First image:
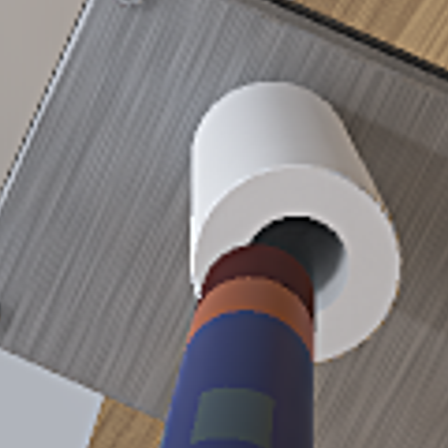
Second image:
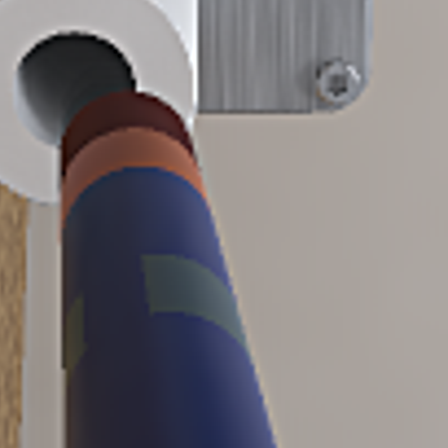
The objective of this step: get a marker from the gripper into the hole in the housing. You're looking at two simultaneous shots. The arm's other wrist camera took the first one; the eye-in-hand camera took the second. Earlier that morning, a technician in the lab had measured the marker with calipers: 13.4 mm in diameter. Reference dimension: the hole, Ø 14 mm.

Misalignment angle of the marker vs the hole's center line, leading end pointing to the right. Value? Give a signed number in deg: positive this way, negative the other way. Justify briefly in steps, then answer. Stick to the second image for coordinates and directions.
Leading end at [125, 152]
50 mm back along its center line: [158, 374]
If it were straight, that would be at [96, 394]
The difference has a component of 57.3 px to the right
At about 14.14 px/mm, that's 57.3 / 14.14 = 4.1 mm
Its tail end leans asin(4.1 / 50) = 5° that way, so its leading end points to the left
=> -5
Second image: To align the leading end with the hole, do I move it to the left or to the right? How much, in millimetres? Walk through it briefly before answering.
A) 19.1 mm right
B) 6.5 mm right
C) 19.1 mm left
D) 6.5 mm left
Leading end at [125, 152], hole at [74, 91]
Gap along the axis ≈ 20.0 mm
Pushed straight in, it lands at [132, 91]
Its miss has a component of 57.7 px to the right
Scale that way ≈ 8.88 px/mm
Offset = 57.7 / 8.88 = 6.5 mm
=> D
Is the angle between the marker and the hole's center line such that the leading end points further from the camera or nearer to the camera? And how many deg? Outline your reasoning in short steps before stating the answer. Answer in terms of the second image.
Leading end at [125, 152]
50 mm back along its center line: [158, 374]
If it were straight, that would be at [96, 394]
The difference has a component of 27.1 px nearer to the camera
At about 13.33 px/mm, that's 27.1 / 13.33 = 2.0 mm
Its tail end leans asin(2.0 / 50) = 2° that way, so its leading end points further from the camera
=> 2 deg further
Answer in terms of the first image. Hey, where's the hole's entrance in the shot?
[296, 266]
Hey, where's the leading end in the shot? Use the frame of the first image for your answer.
[258, 296]
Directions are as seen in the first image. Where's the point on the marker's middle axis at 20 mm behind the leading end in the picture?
[249, 358]
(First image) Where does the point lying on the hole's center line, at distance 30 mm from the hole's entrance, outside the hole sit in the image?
[316, 351]
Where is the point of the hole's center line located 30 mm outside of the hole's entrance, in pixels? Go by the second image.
[51, 188]
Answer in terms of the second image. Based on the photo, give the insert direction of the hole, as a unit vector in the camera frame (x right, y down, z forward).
[-0.07, -0.15, 0.99]
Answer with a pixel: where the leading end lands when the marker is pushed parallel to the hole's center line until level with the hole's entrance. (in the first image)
[251, 245]
